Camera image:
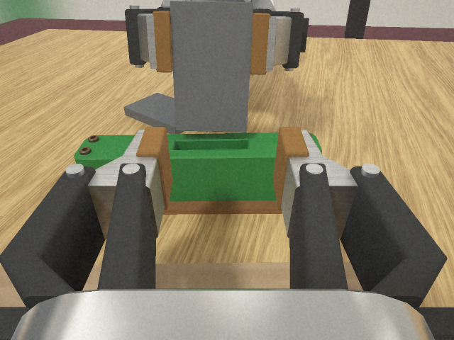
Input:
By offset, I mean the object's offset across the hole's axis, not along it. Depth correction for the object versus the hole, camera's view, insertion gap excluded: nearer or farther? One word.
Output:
nearer
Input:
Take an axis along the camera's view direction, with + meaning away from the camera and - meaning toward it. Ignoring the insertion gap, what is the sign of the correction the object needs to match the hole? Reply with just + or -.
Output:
-
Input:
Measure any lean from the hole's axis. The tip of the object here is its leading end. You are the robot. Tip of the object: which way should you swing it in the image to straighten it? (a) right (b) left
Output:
a
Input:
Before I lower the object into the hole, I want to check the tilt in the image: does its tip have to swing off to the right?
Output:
Yes
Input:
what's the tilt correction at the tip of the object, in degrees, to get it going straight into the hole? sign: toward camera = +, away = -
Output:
-9°
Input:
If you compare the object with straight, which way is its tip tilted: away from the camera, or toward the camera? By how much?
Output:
Toward the camera, 9 degrees
